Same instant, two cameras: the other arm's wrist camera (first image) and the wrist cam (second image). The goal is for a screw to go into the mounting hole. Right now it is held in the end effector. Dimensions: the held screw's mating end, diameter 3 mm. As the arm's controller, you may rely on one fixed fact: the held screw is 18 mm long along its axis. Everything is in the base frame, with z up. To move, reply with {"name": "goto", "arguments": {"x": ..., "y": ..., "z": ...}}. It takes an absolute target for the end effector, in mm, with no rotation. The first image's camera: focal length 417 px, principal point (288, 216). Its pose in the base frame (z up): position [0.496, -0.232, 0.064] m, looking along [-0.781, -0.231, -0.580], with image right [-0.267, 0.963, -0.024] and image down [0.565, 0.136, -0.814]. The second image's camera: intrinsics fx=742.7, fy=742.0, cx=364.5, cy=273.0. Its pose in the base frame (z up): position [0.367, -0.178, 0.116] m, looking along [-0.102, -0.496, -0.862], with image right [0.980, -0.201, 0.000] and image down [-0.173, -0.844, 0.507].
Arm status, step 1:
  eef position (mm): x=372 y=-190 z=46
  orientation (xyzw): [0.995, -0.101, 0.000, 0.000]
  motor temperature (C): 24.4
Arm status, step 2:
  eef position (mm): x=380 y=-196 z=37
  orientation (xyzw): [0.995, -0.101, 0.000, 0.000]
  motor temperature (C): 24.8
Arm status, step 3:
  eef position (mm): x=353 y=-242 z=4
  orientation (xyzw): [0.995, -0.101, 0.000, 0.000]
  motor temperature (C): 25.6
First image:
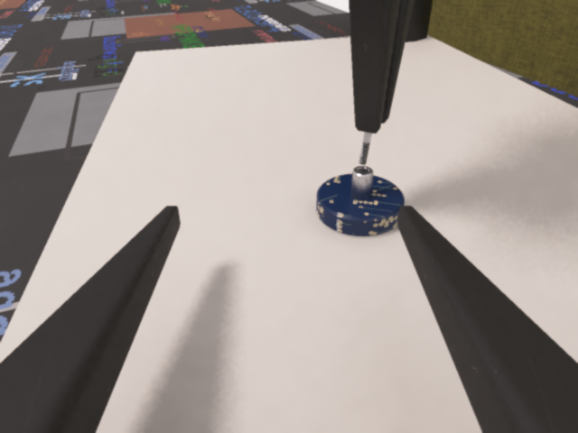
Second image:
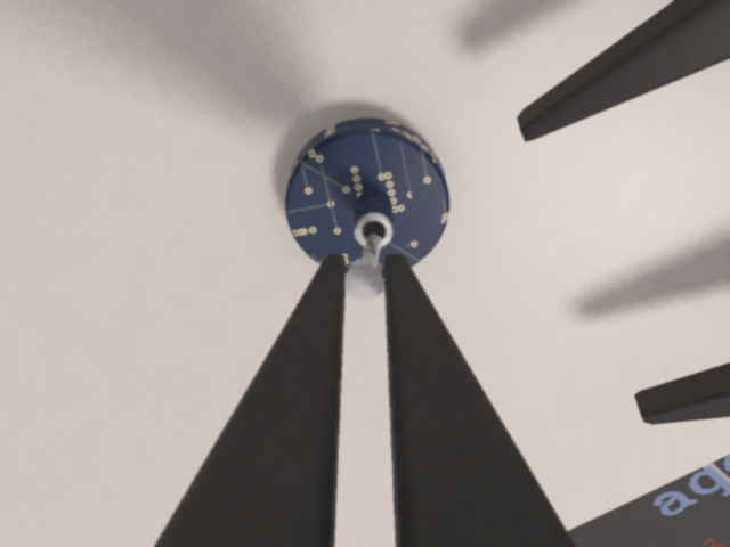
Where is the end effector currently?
x=353 y=-242 z=4

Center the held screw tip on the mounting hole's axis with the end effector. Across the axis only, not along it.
{"name": "goto", "arguments": {"x": 353, "y": -241, "z": 4}}

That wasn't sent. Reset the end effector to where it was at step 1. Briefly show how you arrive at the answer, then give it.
Now at x=353 y=-242 z=4
Move by x=19 y=52 z=42
x: 353 + 19 = 372
y: -242 + 52 = -190
z: 4 + 42 = 46
Final answer: {"name": "goto", "arguments": {"x": 372, "y": -190, "z": 46}}
